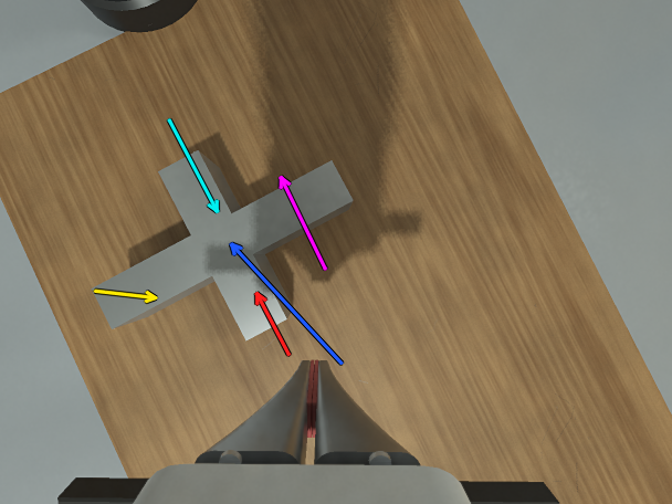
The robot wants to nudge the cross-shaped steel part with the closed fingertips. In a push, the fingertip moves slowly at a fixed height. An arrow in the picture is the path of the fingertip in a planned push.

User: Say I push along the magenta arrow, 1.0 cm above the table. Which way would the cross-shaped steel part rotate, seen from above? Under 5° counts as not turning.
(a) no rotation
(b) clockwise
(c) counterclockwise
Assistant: c
